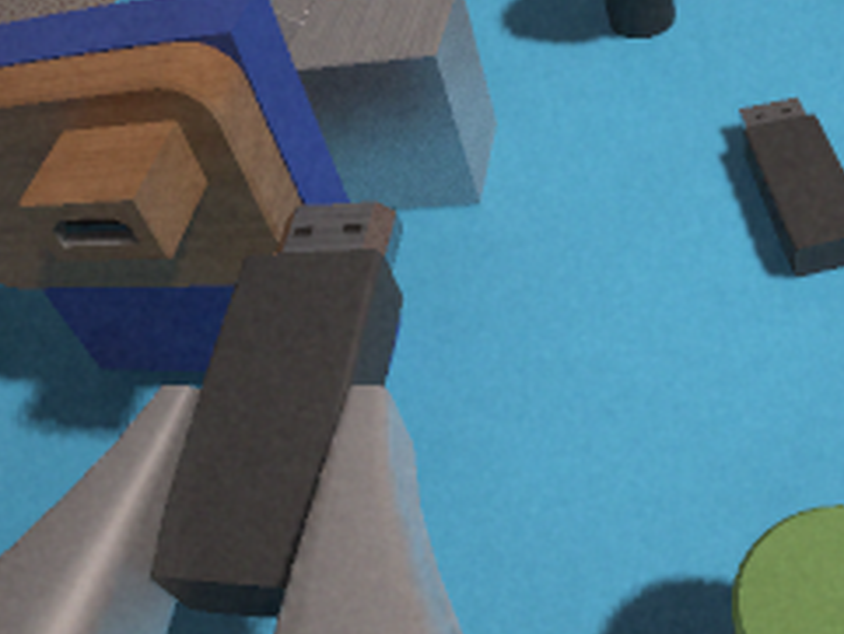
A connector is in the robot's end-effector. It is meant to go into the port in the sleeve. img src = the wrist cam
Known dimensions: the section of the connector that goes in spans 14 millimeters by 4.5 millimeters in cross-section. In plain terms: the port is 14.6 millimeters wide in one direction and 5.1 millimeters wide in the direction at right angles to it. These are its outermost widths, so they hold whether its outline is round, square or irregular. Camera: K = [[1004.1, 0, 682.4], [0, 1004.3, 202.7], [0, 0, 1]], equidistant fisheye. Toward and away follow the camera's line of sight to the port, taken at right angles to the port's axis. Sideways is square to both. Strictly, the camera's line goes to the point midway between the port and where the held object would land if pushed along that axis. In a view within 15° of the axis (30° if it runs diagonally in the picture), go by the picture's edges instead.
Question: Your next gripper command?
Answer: Swing the connector's rear end 2° left, pivoting on its tip. Shift the connector 28.5 mm left and 34.1 mm away from the camera. Then push it straight in.
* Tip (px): (342, 215)
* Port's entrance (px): (92, 232)
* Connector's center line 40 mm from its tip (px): (257, 532)
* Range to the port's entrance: 14.9 cm
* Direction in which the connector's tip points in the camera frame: [0.00, -0.73, 0.69]
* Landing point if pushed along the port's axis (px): (354, 181)
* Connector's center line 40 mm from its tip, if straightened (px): (244, 524)
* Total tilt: 2°
